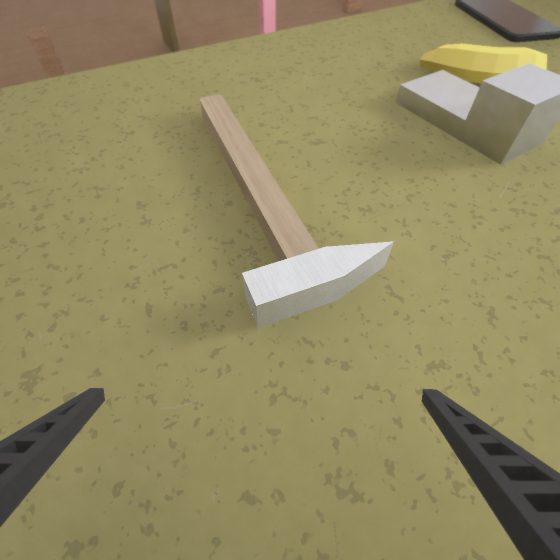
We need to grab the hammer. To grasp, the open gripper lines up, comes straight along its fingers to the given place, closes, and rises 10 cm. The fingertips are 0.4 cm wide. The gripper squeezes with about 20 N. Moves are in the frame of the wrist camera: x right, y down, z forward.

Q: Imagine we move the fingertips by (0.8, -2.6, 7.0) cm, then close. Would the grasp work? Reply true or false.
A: false

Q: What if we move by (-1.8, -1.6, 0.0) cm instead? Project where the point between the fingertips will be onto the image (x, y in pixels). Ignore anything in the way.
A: (206, 345)

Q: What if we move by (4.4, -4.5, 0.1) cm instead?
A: (401, 252)

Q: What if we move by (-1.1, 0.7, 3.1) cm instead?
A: (240, 386)

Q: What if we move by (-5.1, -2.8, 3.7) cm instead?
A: (146, 300)

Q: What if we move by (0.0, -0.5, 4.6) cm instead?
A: (267, 349)

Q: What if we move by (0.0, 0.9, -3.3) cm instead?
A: (255, 486)

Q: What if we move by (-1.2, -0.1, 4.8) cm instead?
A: (241, 357)
